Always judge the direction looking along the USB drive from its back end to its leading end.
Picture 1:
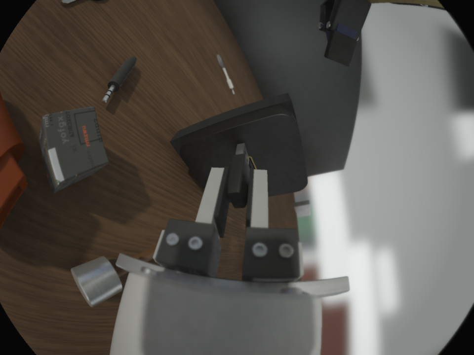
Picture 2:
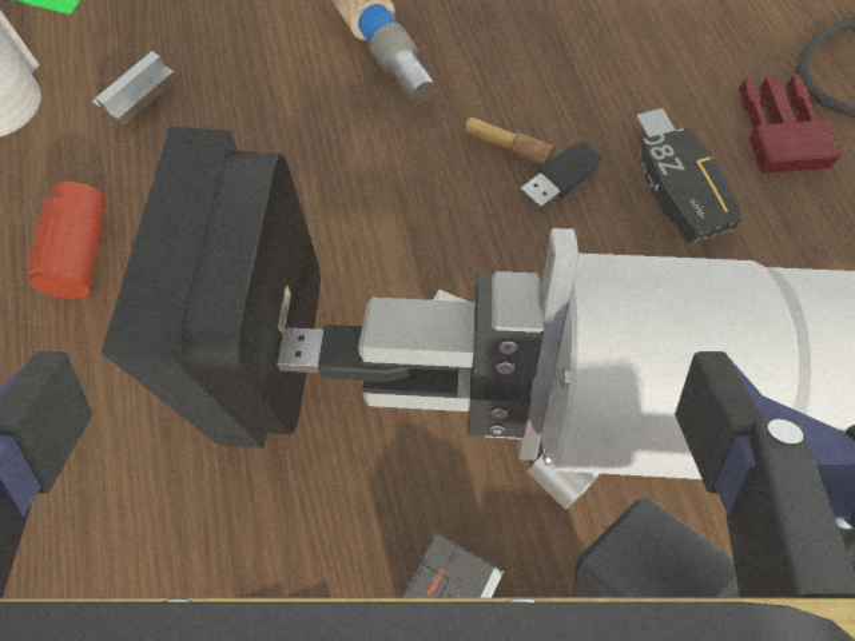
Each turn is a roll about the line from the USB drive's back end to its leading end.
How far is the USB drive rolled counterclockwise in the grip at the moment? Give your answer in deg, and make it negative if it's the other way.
+14
